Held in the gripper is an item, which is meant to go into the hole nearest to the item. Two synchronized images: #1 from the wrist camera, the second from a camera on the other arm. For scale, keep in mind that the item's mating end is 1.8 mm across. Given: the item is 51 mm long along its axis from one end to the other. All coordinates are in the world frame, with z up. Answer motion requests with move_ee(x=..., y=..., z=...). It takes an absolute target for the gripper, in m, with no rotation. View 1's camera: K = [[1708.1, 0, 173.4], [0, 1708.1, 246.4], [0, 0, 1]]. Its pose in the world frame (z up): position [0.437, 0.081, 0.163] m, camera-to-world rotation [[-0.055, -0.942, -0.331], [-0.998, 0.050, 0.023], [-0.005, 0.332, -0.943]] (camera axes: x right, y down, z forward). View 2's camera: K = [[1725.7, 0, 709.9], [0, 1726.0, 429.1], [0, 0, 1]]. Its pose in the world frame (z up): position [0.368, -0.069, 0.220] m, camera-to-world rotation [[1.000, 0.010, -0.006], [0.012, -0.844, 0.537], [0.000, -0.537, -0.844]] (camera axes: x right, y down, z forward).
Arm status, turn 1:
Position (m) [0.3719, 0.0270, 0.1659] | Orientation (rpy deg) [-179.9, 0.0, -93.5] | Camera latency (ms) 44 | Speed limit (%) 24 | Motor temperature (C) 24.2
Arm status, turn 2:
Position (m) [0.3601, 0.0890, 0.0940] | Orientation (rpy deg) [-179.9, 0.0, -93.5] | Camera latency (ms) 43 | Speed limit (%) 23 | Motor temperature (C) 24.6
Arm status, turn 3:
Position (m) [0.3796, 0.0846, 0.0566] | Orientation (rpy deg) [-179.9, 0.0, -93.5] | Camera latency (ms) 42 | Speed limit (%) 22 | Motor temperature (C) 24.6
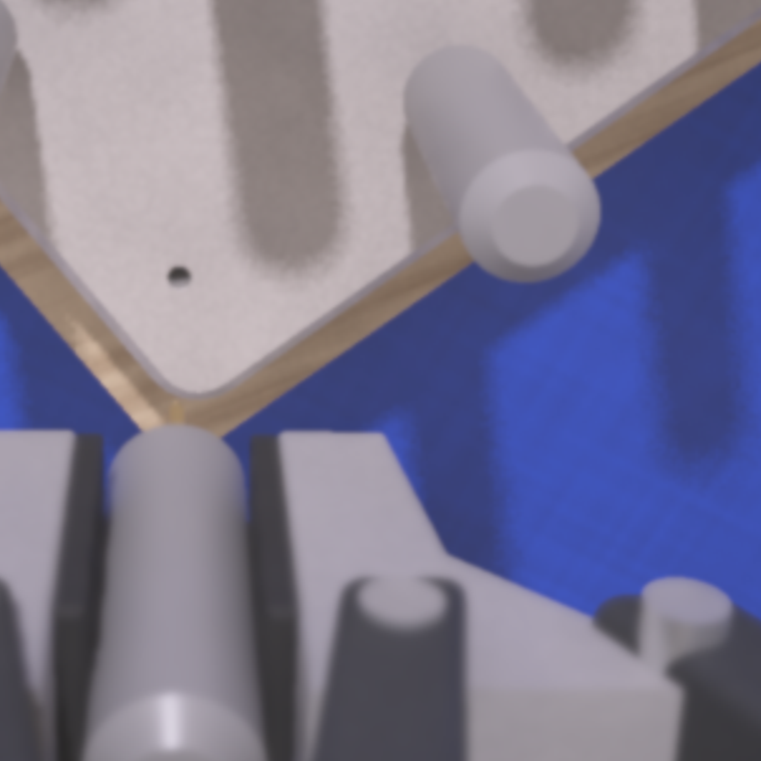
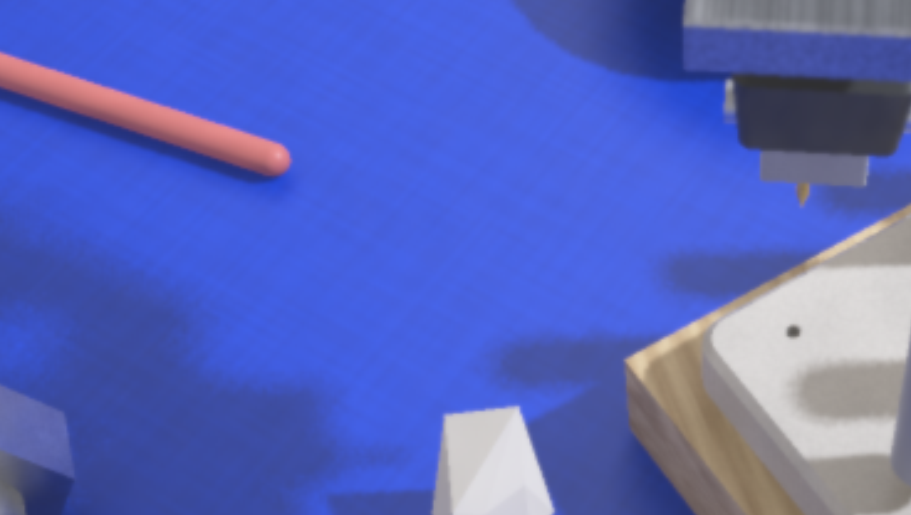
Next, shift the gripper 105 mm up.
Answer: move_ee(x=0.3796, y=0.0846, z=0.1616)
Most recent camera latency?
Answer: 42 ms
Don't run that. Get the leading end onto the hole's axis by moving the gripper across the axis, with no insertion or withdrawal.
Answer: move_ee(x=0.3795, y=0.0844, z=0.0566)
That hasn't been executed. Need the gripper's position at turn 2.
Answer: [0.3601, 0.0890, 0.0940]
